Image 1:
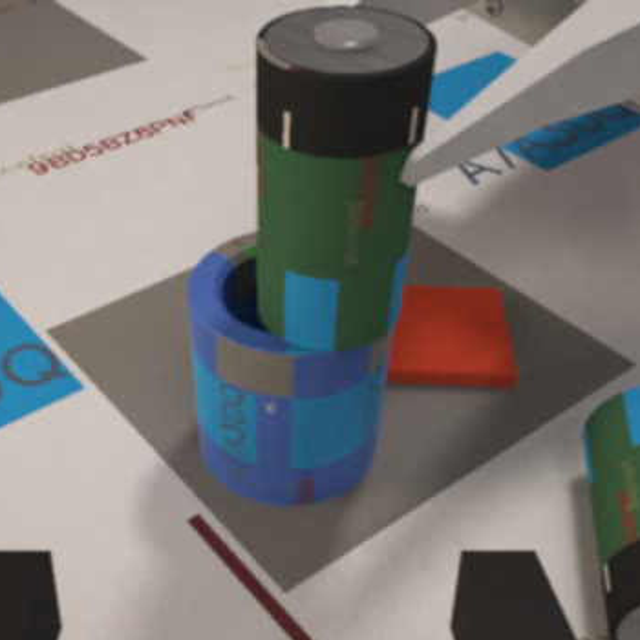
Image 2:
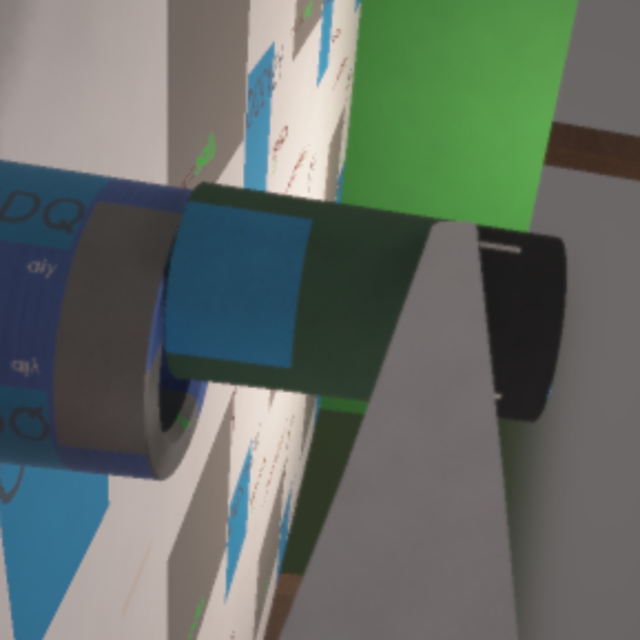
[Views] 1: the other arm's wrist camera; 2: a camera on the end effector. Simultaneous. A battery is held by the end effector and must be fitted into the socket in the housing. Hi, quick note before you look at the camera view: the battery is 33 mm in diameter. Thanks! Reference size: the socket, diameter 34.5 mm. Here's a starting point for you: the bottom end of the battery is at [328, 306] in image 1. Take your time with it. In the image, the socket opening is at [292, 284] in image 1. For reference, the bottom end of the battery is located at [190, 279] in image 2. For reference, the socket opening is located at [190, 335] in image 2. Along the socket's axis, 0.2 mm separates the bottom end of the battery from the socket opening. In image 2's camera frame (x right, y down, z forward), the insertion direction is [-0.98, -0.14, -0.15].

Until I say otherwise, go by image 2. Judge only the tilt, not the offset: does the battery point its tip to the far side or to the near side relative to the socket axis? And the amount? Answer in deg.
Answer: 0°

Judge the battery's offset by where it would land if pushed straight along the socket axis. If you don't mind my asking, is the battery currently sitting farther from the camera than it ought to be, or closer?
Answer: closer
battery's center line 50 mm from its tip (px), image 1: [342, 97]
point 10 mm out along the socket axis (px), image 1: [293, 249]
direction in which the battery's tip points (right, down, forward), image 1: [0.01, 0.69, 0.73]
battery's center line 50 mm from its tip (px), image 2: [485, 321]
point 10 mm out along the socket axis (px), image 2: [249, 343]
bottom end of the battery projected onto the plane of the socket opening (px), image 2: [189, 279]
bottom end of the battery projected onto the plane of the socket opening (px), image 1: [328, 307]

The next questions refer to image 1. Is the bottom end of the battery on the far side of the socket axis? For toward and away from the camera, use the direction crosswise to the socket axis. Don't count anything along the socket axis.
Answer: no

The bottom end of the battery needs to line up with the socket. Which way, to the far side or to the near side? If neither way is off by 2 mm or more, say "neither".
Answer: far side
